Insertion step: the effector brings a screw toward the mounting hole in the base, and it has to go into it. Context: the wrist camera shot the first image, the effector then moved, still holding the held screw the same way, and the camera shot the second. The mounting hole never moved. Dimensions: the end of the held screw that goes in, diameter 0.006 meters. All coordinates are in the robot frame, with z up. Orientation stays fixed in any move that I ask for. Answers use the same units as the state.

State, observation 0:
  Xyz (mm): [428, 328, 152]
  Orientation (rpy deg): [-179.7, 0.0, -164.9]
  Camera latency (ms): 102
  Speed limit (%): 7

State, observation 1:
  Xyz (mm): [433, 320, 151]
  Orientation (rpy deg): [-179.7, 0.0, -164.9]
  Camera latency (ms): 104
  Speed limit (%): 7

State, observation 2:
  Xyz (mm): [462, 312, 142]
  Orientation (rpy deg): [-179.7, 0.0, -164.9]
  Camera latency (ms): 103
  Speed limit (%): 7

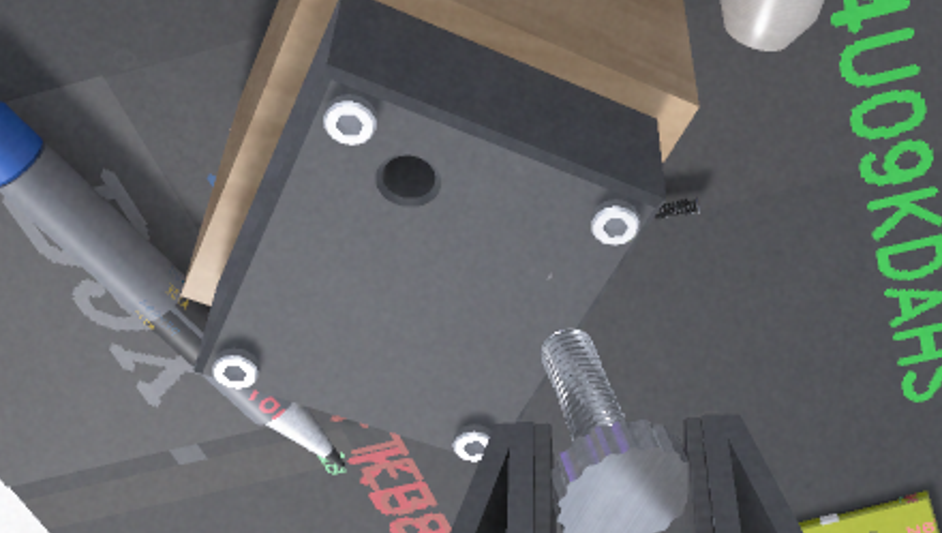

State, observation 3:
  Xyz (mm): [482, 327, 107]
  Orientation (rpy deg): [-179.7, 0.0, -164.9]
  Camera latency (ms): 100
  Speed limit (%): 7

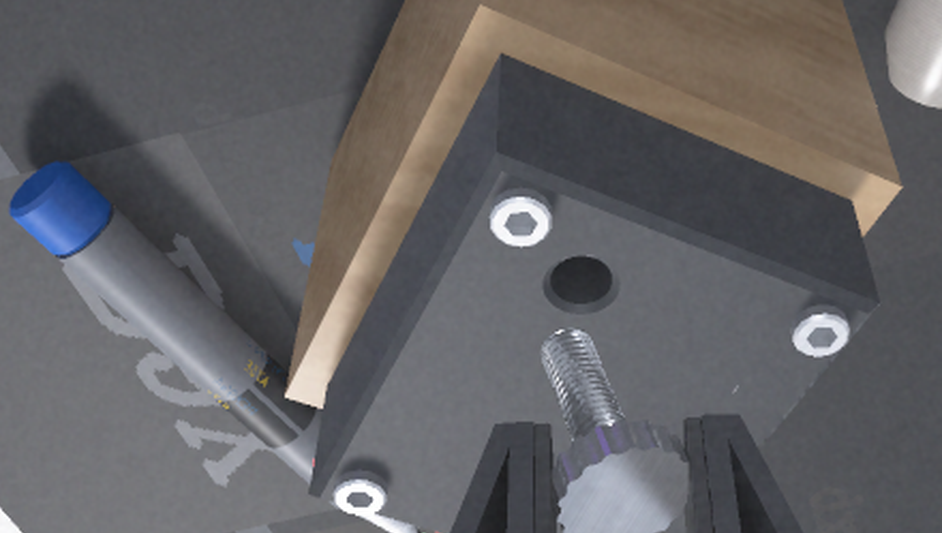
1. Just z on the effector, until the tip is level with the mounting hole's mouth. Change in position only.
[0, 0, -10]

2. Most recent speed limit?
7%

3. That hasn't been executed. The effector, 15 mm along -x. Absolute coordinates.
[467, 327, 107]

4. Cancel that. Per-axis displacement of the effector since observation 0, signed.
[54, -1, -45]
